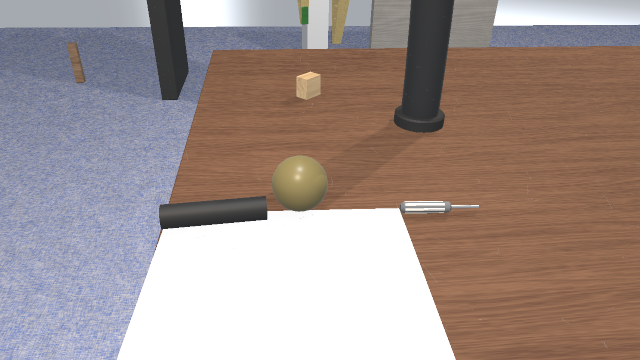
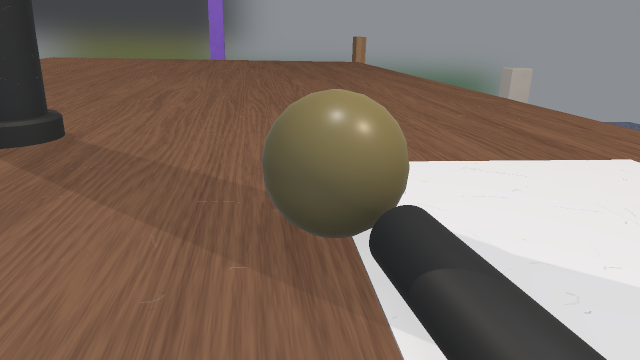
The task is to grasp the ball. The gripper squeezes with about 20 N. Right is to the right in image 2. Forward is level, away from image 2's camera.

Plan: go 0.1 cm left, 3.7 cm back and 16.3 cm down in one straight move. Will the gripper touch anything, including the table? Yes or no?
No
